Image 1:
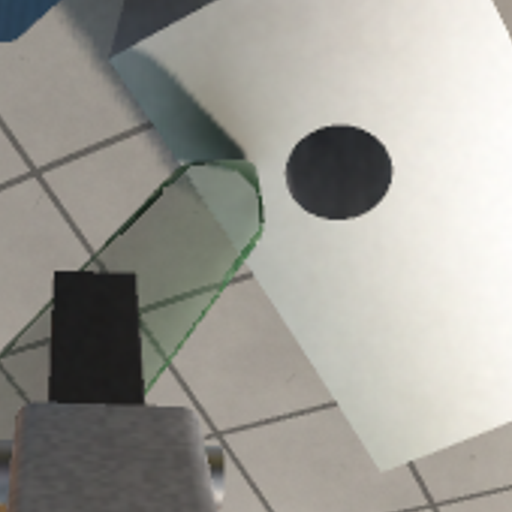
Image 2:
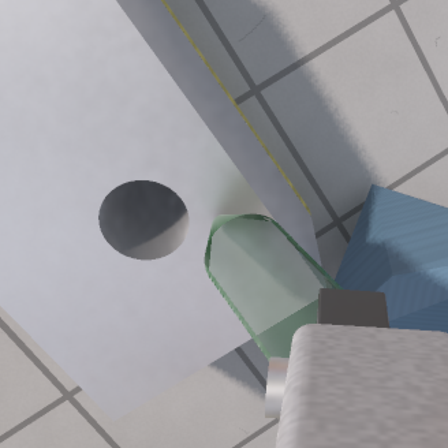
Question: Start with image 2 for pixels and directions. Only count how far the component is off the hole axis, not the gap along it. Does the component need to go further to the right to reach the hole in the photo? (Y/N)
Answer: N
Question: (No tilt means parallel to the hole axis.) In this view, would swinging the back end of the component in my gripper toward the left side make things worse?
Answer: No
